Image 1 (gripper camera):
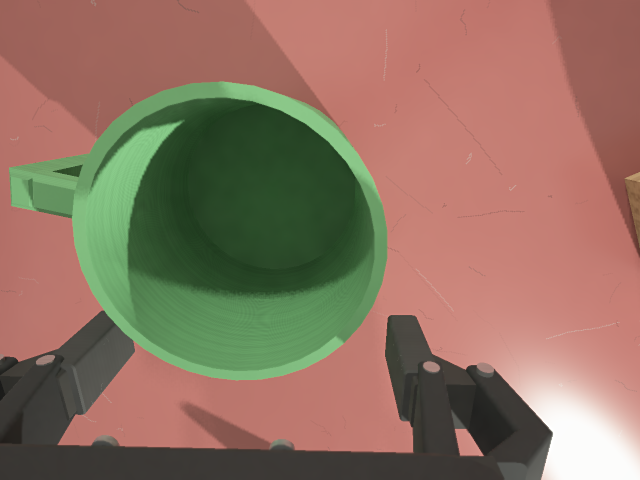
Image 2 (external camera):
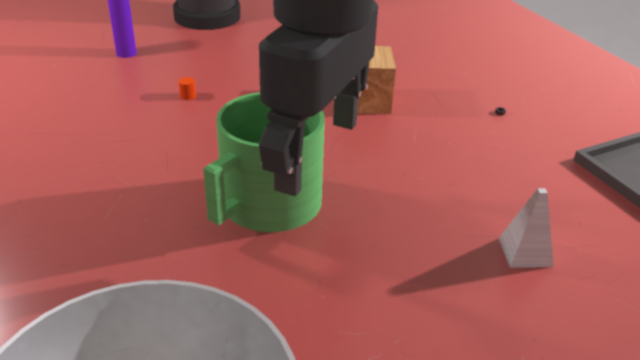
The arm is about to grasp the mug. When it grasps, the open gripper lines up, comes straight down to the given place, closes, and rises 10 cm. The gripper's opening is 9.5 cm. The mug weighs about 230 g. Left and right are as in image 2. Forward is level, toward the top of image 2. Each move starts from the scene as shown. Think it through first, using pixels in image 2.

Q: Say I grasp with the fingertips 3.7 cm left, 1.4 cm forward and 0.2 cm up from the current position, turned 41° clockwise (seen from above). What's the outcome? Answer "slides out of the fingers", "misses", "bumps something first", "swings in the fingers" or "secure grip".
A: Open fingertips: (216, 153) and (326, 131)
Their height above the table: 6.1 cm
Way in: clear.
The fingers overlap it by 2.2 cm from their tips.
Width at the pads: 8.4 cm
Once gripped, the pads press on it head-on.
Weight: about 230 g
Center of mass: (267, 170), 0.5 cm horizontally from the middle of where it's gripped
The pads can hold that.
Answer: secure grip

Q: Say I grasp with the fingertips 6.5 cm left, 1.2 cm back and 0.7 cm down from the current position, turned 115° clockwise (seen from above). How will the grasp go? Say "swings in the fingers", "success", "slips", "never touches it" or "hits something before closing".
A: Open fingertips: (204, 143) and (272, 198)
Their height above the table: 5.2 cm
Way in: clear.
The fingers overlap it by 3.1 cm from their tips.
Width at the pads: 5.5 cm
Once gripped, the pads press on it head-on.
Weight: about 230 g
Center of mass: (267, 170), 3.2 cm horizontally from the middle of where it's gripped
The pads can hold that.
Answer: success

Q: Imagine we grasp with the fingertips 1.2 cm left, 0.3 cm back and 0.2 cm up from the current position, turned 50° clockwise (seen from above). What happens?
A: Open fingertips: (243, 161) and (359, 147)
Their height above the table: 6.1 cm
Way in: a finger hits the mug at (243, 143).
Answer: A finger hits the mug on the way in.

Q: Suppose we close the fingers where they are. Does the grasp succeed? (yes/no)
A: Open fingertips: (291, 186) and (342, 127)
Their height above the table: 5.9 cm
Way in: clear.
The fingers overlap it by 2.4 cm from their tips.
They meet a corner or a slope.
That's too steep for friction to hold.
Answer: no

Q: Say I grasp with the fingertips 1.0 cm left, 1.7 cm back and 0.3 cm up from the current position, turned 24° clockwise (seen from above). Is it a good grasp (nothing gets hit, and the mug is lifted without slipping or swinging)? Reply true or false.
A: Open fingertips: (255, 185) and (350, 143)
Their height above the table: 6.3 cm
Way in: clear.
The fingers overlap it by 2.1 cm from their tips.
They meet a corner or a slope.
That's too steep for friction to hold.
Answer: false
